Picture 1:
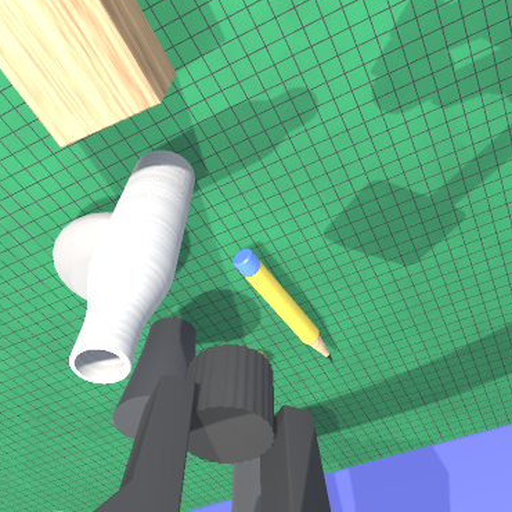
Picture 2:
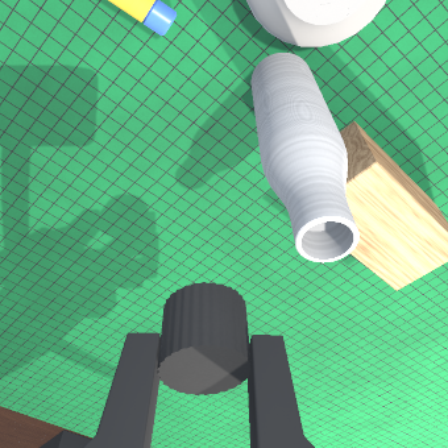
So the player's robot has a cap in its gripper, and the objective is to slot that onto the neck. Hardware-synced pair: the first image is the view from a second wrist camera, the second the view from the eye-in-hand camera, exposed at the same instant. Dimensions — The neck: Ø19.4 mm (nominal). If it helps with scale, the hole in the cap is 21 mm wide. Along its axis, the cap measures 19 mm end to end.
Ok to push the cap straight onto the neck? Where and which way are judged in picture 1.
No. Tilt the cap's back end 2.1° right, pivoting on its leading end. Shift the cap 39.6 mm left and 15.3 mm farther from the camera. Then guide it straight on.
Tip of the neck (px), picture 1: (100, 365)
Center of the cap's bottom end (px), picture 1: (230, 373)
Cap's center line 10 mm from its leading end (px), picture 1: (228, 404)
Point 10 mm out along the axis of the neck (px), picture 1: (89, 395)
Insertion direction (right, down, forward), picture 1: [-0.03, -0.51, 0.86]
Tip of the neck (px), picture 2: (327, 241)
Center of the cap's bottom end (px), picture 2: (205, 308)
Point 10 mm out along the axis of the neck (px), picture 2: (334, 267)
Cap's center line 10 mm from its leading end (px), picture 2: (205, 339)
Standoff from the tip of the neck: 7.6 mm
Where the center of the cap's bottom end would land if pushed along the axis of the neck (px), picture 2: (206, 288)
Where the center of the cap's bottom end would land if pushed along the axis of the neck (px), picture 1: (231, 351)
